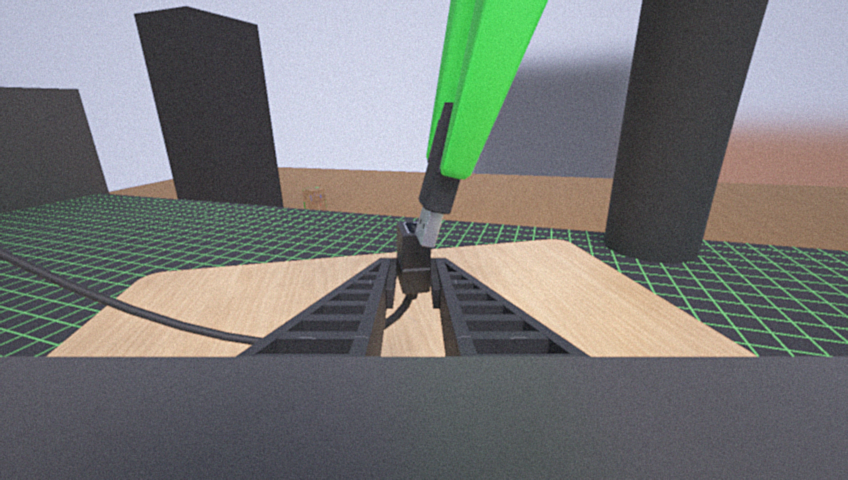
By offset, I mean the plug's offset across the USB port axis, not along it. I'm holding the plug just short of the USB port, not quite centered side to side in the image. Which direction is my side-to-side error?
Rightward.
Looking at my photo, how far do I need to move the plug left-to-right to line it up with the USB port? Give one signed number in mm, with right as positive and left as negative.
-4.1 mm
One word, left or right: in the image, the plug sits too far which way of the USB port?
right
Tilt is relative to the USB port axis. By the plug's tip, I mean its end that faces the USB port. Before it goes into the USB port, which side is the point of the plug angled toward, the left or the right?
It's angled toward the left.
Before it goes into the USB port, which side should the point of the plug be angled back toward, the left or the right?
It should be angled back toward the right.
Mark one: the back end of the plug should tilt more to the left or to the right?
left
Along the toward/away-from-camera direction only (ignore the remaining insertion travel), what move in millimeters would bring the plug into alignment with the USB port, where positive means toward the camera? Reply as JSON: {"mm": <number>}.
{"mm": -16.1}
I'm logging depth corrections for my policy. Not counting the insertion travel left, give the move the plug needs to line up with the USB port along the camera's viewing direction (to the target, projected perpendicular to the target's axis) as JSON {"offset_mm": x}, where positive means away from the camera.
{"offset_mm": 16.1}
